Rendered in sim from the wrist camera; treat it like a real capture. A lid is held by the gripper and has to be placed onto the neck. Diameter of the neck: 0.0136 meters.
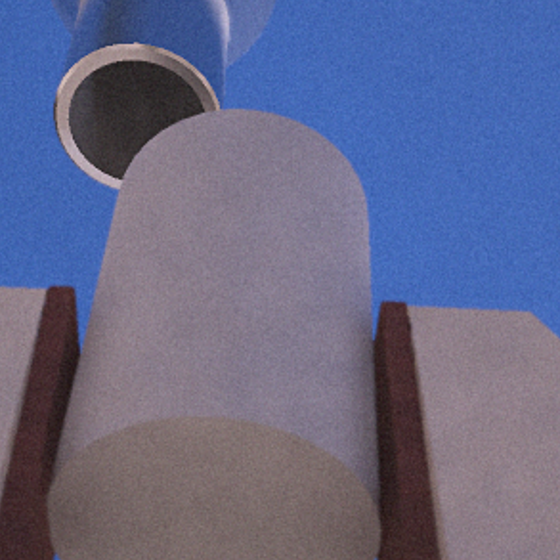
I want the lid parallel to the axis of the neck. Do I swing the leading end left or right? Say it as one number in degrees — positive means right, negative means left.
-2

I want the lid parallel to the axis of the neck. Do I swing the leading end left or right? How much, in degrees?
2 deg left

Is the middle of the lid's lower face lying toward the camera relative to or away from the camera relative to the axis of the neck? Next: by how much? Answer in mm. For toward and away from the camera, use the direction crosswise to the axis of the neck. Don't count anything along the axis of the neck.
1.3 mm toward

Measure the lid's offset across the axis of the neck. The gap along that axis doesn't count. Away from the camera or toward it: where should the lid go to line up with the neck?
Away from it
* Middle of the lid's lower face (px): x=242, y=219
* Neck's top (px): x=137, y=124
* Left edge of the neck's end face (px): x=53, y=114
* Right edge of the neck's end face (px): x=221, y=133
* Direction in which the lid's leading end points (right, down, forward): [0.05, -0.70, 0.71]
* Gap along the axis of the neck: 13.3 mm
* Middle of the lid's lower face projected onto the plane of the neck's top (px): x=245, y=122
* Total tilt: 2 deg
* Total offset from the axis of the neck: 8.7 mm
